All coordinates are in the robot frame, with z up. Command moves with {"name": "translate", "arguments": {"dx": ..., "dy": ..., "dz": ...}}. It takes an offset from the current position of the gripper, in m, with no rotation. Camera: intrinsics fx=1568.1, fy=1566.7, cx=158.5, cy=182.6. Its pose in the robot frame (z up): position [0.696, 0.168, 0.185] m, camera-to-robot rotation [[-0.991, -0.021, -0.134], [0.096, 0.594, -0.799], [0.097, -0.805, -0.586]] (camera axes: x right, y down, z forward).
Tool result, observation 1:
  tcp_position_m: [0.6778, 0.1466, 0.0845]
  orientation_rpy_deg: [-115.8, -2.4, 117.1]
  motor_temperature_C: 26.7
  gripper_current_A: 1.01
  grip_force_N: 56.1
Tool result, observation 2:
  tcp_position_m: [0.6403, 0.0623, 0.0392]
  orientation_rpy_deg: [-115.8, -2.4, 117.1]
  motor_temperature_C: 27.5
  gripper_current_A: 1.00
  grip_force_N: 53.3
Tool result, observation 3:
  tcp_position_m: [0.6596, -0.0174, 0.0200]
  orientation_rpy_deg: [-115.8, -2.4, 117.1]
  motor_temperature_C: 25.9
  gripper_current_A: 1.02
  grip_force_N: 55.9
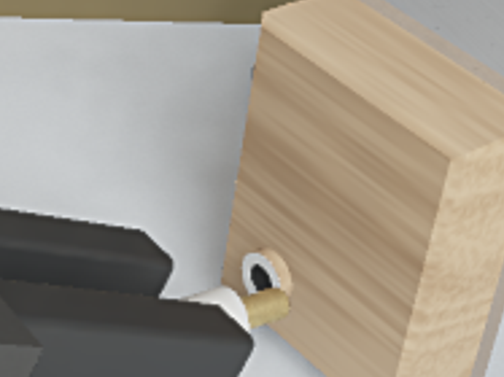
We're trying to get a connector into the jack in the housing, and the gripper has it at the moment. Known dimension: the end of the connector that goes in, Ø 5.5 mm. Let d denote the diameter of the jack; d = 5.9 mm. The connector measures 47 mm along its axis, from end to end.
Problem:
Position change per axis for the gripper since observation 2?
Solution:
[0.0193, -0.0797, -0.0192]
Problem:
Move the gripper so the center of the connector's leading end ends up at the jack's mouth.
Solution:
{"name": "translate", "arguments": {"dx": 0.0018, "dy": -0.0095, "dz": -0.0034}}
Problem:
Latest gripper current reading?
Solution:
1.02 A
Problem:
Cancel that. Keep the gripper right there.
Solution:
{"name": "translate", "arguments": {"dx": 0.0000, "dy": 0.0000, "dz": 0.0000}}
